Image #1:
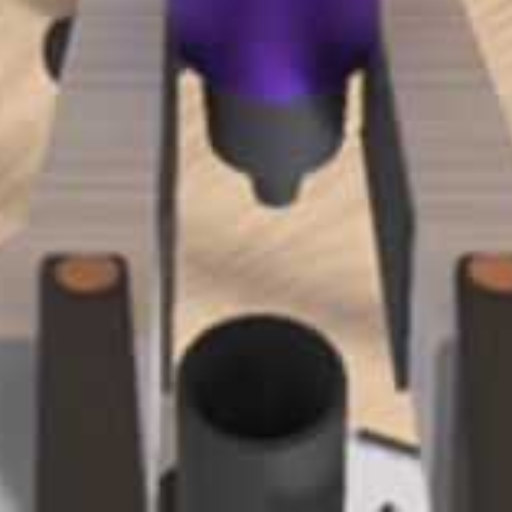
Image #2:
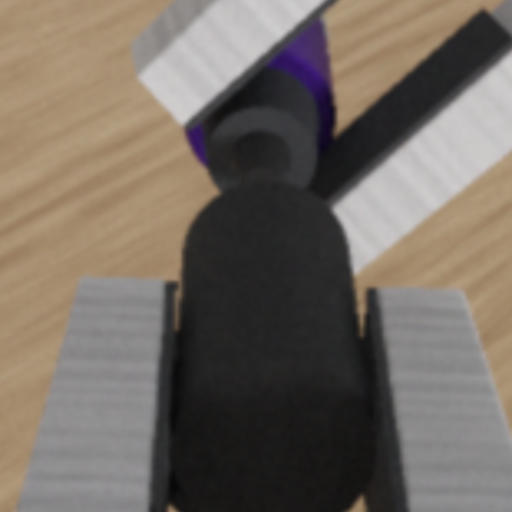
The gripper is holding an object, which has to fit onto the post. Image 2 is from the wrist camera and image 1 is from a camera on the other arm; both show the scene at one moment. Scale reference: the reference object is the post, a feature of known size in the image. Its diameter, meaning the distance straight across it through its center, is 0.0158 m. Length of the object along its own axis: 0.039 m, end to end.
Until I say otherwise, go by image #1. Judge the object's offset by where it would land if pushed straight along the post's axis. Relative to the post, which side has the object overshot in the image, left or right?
Left

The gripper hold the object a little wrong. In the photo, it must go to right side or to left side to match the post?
Right side

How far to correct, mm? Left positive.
-1.8 mm

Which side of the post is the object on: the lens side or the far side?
the lens side

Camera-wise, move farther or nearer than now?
Farther
